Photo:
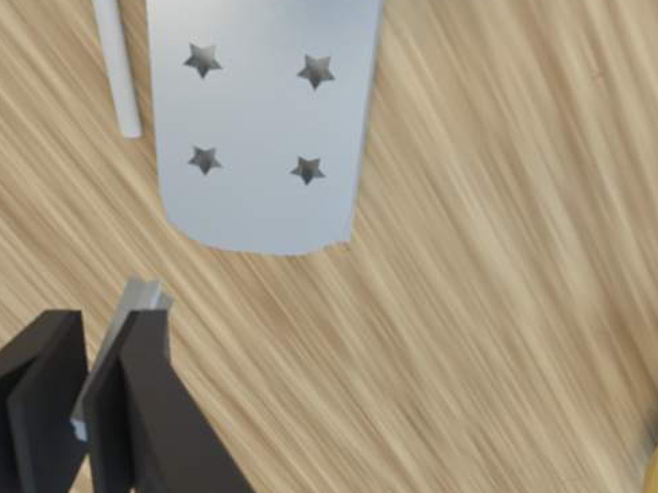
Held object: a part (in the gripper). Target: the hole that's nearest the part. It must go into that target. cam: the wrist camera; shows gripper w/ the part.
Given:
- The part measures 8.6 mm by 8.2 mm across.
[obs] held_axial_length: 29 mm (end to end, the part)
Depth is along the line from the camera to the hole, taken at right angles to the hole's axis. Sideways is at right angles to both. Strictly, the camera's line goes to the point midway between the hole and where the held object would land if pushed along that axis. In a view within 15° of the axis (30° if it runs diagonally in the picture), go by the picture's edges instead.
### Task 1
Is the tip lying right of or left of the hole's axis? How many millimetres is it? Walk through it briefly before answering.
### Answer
Tip at [148, 291], hole at [202, 60]
Gap along the axis ≈ 89.6 mm
Pushed straight in, it lands at [225, 58]
Its miss has a component of 20.9 px right
Scale that way ≈ 4.01 px/mm
Offset = 20.9 / 4.01 = 5.2 mm
Answer: 5.2 mm right
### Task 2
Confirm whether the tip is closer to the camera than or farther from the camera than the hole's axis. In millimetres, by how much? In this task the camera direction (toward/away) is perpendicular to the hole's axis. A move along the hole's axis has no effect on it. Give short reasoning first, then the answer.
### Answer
Tip at [148, 291], hole at [202, 60]
Gap along the axis ≈ 89.6 mm
Pushed straight in, it lands at [225, 58]
Its miss has a component of 10.2 px closer to the camera
Scale that way ≈ 3.58 px/mm
Offset = 10.2 / 3.58 = 2.8 mm
Answer: 2.8 mm closer
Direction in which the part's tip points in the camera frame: [0.15, -0.74, 0.65]
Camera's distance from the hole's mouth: 21.1 cm
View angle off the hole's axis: 28°
